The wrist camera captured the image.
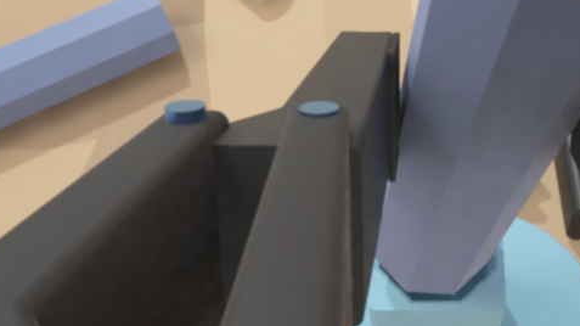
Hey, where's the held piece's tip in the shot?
(431, 236)
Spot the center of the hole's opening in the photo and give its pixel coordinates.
(436, 244)
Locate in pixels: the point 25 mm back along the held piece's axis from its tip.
(445, 201)
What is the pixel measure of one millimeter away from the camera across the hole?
3.5
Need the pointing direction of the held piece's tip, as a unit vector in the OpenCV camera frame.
[-0.14, 0.50, 0.86]
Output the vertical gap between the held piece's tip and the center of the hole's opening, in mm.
5
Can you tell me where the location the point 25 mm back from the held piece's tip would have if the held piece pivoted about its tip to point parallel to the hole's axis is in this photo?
(430, 193)
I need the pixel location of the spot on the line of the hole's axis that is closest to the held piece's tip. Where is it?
(436, 236)
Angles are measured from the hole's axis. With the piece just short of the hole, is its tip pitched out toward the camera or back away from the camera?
Back away from the camera
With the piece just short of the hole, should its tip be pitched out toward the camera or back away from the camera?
Out toward the camera
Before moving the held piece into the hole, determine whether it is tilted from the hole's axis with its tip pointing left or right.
left
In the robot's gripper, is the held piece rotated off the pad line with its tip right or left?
left
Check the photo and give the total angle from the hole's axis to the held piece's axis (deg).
8.8
